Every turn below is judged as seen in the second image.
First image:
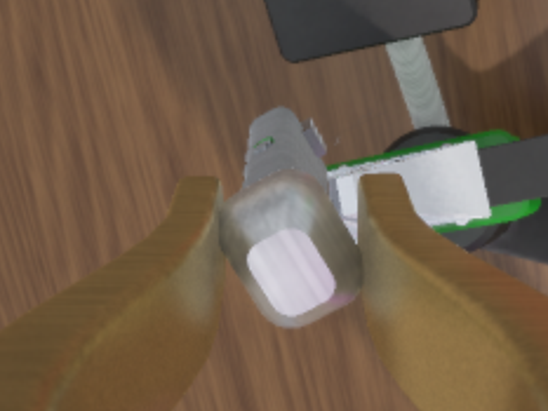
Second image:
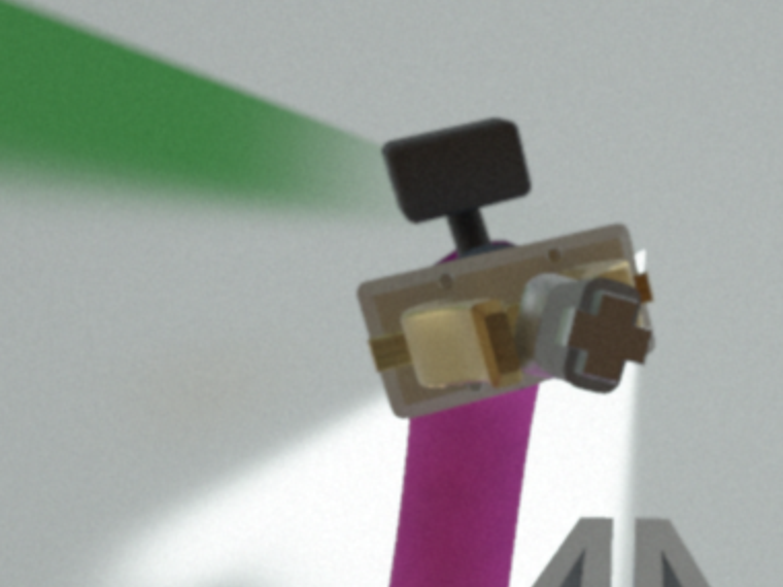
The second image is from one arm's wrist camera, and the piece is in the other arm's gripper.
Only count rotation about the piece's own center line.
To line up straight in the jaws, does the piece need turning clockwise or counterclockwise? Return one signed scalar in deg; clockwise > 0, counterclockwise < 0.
-28.8
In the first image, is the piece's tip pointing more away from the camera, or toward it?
away
